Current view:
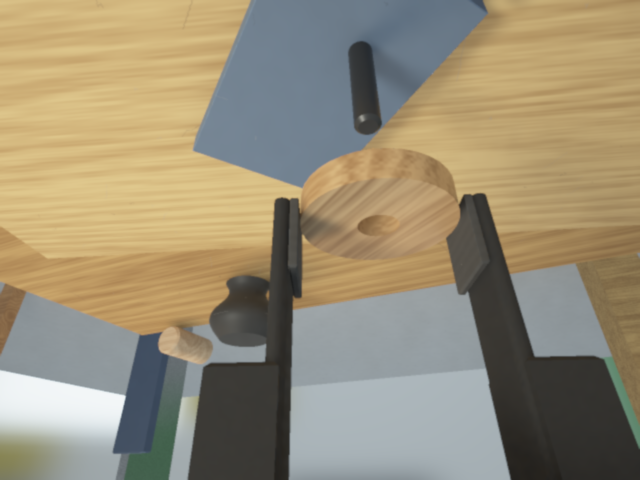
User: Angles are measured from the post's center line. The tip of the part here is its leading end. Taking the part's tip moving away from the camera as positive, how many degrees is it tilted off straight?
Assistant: -2°

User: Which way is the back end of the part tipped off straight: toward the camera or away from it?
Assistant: The back end is tipped away from the camera.
